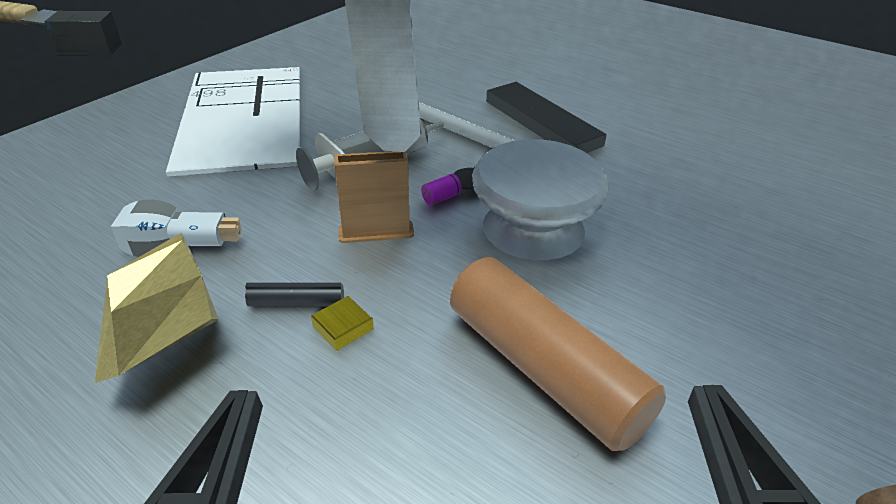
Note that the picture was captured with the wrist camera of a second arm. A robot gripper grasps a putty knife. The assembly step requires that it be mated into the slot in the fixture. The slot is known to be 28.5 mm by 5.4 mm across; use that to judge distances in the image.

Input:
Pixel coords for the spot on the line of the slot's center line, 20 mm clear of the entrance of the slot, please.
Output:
(368, 115)
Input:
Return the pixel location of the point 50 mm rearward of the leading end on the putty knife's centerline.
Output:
(380, 28)
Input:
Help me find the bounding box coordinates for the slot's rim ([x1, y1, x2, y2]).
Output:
[338, 152, 403, 162]
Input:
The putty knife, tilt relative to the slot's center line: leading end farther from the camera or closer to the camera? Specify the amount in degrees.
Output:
closer, 4.6 degrees
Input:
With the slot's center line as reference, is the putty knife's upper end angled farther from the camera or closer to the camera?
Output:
farther
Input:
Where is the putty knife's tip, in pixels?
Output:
(394, 150)
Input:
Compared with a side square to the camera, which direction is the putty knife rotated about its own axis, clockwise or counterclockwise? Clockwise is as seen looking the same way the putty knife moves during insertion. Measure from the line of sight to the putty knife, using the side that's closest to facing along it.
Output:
clockwise
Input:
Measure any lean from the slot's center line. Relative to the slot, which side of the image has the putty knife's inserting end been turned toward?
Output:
Right
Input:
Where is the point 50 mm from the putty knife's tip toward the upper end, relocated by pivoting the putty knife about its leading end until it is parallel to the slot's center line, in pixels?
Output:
(389, 32)
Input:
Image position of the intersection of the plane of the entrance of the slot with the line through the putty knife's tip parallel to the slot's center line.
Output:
(395, 169)
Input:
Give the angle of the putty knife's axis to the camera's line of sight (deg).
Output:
64.0 degrees
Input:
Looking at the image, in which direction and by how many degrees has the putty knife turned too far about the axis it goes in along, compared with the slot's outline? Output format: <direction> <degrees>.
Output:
clockwise 23.0
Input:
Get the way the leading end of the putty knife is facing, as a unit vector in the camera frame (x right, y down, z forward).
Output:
[0.05, 0.81, 0.58]
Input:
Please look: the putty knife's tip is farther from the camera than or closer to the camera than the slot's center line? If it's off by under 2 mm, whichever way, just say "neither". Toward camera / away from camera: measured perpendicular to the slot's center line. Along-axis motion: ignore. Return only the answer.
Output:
closer
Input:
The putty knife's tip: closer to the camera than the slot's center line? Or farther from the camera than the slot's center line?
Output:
closer
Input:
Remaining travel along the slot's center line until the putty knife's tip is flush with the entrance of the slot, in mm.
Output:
9 mm
